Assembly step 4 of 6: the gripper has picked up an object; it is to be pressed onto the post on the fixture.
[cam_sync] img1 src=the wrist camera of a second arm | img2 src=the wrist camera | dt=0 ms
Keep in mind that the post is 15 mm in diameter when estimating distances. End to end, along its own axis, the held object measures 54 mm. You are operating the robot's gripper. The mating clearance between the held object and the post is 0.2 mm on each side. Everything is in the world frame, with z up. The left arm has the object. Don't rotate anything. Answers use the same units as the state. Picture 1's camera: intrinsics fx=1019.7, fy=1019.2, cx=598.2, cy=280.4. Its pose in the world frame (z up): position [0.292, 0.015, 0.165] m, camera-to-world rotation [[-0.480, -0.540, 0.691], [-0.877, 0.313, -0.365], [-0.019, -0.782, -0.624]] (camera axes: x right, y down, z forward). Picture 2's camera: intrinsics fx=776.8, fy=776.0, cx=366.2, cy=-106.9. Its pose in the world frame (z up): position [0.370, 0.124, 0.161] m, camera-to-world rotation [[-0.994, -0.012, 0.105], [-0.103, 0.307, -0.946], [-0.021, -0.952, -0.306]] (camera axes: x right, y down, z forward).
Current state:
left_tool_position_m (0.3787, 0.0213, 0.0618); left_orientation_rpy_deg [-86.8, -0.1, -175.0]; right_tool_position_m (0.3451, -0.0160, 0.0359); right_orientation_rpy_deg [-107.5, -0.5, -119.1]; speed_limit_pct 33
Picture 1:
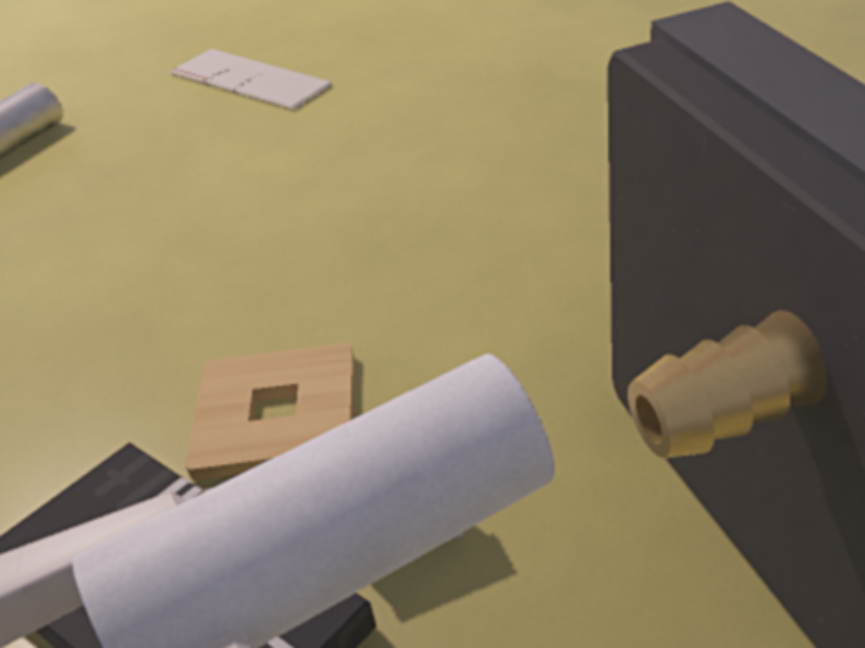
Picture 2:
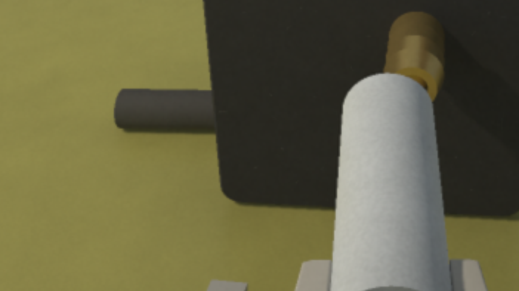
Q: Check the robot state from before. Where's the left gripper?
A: (0.3787, 0.0213, 0.0618)
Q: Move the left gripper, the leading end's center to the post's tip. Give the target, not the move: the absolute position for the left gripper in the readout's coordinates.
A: (0.3742, 0.0033, 0.0562)
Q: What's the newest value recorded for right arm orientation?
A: [-107.5, -0.5, -119.1]
